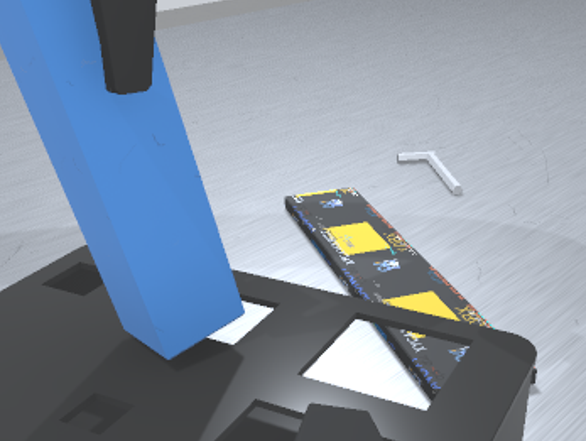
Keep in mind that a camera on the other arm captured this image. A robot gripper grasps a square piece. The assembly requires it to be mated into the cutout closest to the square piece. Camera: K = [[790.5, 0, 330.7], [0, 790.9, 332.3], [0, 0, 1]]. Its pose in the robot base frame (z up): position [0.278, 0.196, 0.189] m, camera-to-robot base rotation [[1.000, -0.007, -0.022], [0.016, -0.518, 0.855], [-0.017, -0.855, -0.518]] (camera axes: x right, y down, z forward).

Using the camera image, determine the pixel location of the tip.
[184, 324]
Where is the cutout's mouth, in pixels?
[220, 313]
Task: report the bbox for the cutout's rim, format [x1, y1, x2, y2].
[158, 286, 280, 344]
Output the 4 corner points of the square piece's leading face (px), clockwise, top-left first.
[130, 331], [197, 293], [240, 316], [170, 359]
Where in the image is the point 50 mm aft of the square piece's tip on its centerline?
[127, 173]
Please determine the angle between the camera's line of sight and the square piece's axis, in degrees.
61 degrees
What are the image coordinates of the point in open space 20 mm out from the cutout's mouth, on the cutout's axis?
[215, 258]
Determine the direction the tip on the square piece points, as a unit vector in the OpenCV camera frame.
[0.21, 0.81, 0.55]
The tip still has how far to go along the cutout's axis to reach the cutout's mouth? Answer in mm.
5.1 mm
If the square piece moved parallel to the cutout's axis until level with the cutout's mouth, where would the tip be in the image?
[186, 338]
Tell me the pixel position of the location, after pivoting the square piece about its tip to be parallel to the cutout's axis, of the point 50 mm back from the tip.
[164, 166]
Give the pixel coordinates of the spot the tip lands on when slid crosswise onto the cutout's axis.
[219, 300]
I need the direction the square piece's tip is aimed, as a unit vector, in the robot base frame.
[0.19, 0.05, -0.98]
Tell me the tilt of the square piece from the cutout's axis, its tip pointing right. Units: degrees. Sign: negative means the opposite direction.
+11
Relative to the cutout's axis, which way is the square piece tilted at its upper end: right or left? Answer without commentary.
Left
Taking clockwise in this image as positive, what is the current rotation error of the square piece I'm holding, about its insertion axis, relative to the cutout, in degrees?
+23°
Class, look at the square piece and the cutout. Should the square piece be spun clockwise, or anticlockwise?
anticlockwise
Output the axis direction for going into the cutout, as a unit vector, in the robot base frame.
[0.00, 0.00, -1.00]
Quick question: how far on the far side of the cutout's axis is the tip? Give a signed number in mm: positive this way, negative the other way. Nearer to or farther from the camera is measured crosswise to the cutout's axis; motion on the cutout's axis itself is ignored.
-13.0
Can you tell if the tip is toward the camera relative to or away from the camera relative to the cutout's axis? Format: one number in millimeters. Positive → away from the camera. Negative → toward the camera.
-13.0
